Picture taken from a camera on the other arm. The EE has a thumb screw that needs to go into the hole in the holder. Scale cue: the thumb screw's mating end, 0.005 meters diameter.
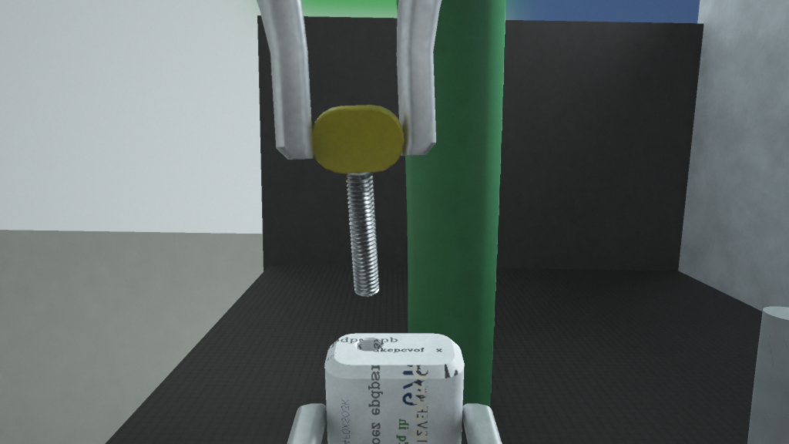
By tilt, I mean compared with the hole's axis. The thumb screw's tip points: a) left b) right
b
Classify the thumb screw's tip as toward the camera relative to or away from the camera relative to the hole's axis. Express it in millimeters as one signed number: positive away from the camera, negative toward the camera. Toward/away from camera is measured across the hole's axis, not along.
-6
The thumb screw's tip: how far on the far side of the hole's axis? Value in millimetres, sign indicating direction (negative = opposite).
-6
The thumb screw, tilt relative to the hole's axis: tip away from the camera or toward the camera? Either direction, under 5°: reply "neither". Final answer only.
Away
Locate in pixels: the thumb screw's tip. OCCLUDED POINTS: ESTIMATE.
(366, 290)
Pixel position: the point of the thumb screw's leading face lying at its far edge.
(366, 284)
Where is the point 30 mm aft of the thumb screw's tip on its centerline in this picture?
(357, 143)
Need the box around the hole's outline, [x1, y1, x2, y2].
[356, 338, 381, 350]
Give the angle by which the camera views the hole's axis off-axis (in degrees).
63°
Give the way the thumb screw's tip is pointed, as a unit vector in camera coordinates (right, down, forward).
[0.04, 0.92, 0.39]
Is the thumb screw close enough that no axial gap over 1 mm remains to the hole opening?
No
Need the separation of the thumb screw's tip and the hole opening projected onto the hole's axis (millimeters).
15 mm
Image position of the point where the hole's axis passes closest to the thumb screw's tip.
(368, 278)
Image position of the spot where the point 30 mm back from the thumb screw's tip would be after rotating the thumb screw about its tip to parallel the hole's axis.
(364, 138)
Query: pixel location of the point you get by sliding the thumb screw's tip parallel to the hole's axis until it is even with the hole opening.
(367, 358)
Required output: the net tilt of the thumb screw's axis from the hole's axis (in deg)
8°
